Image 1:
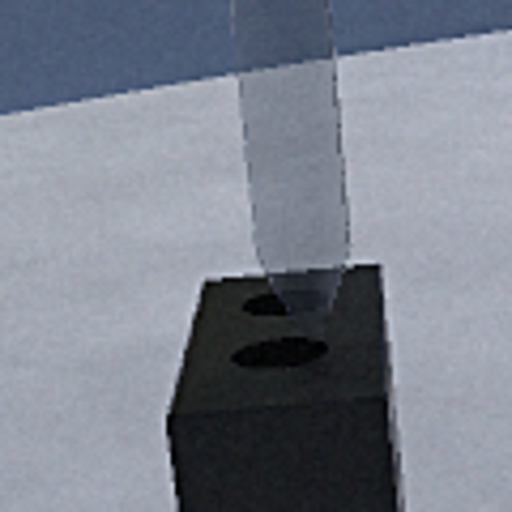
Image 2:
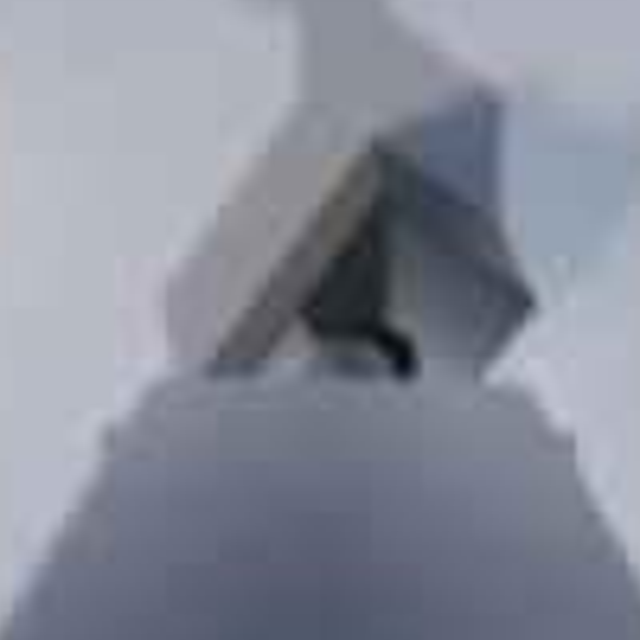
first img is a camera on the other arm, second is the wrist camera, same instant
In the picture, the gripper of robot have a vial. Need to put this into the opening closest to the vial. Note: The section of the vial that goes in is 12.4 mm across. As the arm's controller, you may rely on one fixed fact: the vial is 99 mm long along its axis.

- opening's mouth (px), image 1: (279, 353)
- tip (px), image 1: (311, 331)
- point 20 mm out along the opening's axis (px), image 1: (262, 206)
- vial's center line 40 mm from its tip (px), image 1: (282, 33)
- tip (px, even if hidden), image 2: (345, 360)
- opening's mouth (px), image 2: (375, 367)
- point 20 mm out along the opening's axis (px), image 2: (379, 417)
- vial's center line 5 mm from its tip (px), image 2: (346, 370)
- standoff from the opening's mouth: 2.2 mm
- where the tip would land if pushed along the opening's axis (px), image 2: (345, 355)
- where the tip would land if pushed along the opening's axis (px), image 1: (312, 347)
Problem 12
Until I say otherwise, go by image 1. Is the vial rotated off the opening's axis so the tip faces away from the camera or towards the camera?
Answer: away
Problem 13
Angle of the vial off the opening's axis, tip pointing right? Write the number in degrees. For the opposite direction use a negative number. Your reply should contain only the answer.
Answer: -1
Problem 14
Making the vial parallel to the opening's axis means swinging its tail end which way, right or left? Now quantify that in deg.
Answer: left, 1°
